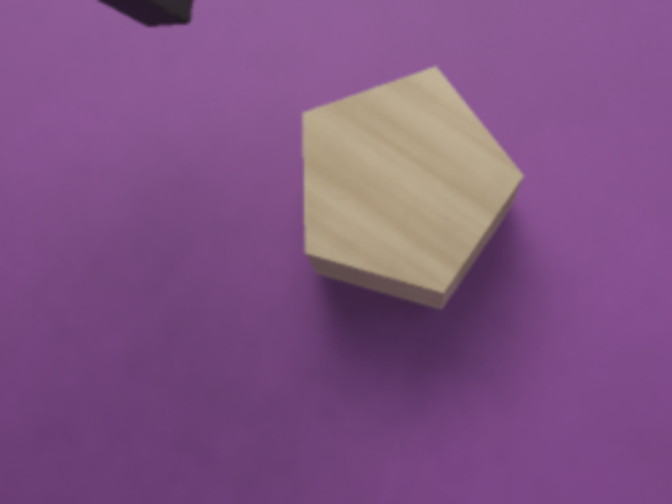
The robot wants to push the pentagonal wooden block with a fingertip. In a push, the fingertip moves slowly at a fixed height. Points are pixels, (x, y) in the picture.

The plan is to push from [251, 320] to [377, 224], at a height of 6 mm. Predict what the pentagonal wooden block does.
It slides along with almost no turn.
